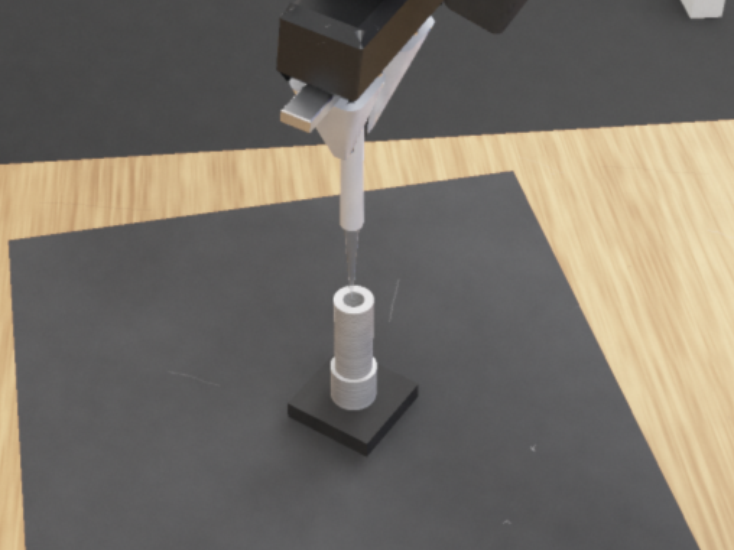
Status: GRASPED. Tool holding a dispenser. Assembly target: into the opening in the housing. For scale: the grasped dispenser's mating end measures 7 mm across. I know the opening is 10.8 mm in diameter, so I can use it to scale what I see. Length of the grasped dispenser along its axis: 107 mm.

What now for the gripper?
It's lined up and straight, so slide it straight in.
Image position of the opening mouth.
(353, 299)
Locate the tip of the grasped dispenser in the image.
(351, 296)
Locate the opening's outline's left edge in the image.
(342, 299)
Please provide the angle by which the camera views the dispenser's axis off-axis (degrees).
46.6°
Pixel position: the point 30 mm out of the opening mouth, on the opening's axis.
(353, 253)
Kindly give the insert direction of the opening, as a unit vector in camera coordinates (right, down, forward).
[-0.02, 0.74, 0.67]
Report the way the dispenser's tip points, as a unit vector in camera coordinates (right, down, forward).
[-0.02, 0.75, 0.66]
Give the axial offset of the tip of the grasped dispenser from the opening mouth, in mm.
1 mm
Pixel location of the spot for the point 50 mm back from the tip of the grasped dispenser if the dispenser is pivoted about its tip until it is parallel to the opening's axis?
(351, 217)
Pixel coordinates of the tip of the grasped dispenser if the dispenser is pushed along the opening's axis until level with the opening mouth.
(351, 298)
